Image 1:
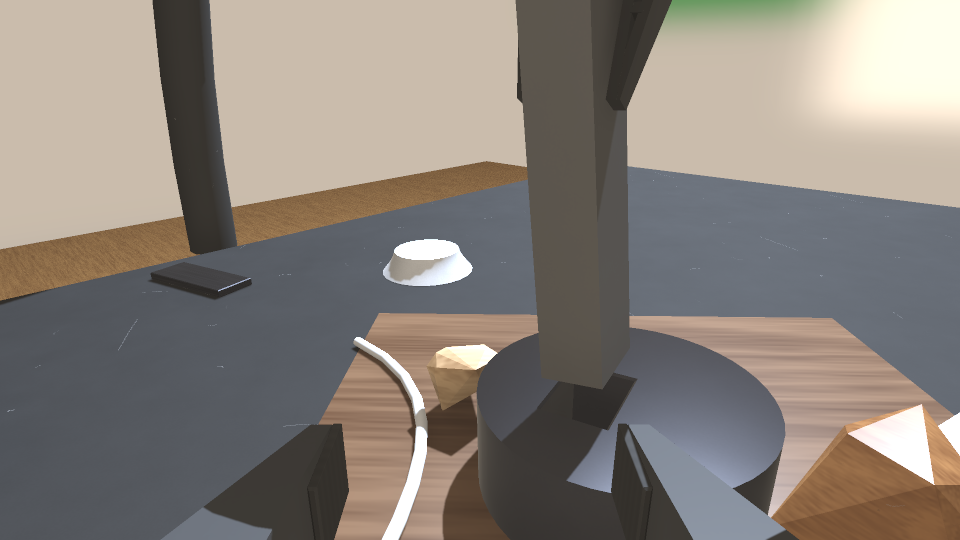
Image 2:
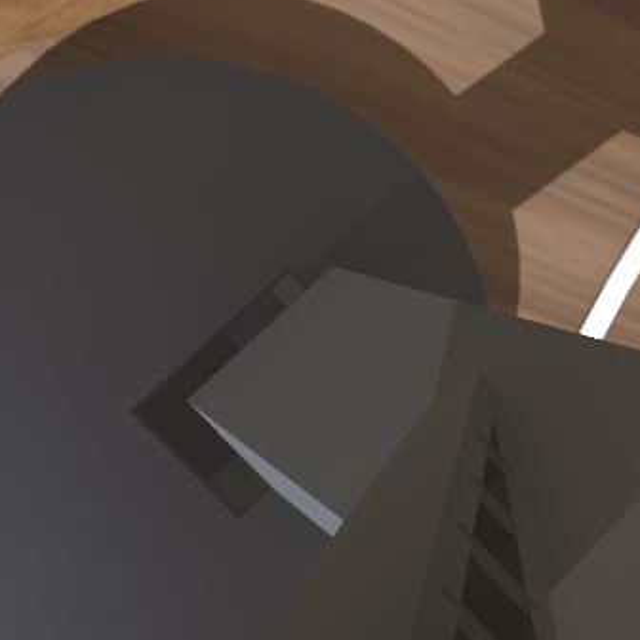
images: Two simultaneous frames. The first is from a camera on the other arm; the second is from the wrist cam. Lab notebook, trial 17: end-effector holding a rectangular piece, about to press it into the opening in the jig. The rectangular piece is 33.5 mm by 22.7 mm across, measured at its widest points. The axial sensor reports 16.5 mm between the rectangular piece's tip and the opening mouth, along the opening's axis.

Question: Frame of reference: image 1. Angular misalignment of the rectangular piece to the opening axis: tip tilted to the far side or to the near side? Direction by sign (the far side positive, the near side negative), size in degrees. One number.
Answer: -2

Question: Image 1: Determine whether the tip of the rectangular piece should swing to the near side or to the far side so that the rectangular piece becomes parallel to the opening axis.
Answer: far side

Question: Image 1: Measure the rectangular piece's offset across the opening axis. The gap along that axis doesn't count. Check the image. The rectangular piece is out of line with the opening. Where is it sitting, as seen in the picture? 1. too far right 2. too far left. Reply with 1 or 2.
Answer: 2

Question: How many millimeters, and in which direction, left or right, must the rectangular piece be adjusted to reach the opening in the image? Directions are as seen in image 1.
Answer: 1 mm, right

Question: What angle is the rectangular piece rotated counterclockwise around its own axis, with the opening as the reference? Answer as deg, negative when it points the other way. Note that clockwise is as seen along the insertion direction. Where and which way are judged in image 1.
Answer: 0

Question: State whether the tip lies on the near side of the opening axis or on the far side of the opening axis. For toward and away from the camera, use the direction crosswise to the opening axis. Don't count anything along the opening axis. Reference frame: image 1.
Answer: near side

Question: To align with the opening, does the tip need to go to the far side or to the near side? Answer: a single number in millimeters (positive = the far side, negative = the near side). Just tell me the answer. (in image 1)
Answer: 5

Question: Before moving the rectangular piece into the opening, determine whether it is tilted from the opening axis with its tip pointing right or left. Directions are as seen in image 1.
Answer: right

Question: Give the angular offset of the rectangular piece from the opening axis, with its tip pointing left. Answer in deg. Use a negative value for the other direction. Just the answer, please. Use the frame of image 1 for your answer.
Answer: -5
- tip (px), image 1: (587, 362)
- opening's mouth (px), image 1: (589, 392)
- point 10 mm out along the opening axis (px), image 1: (590, 370)
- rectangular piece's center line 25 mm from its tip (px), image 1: (584, 300)
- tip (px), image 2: (304, 379)
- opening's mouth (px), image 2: (265, 391)
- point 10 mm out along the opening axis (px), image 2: (276, 396)
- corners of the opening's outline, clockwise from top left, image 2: (137, 411), (290, 272), (384, 373), (239, 511)
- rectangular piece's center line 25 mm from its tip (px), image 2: (348, 402)
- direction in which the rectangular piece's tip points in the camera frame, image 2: [-0.49, -0.14, 0.86]
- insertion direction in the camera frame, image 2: [-0.44, -0.07, 0.90]
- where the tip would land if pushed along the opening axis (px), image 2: (285, 372)
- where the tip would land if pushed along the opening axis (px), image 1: (585, 399)

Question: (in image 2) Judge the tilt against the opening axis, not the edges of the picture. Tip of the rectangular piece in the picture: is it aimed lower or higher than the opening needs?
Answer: higher

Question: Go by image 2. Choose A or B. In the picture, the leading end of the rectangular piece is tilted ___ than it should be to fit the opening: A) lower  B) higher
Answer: B
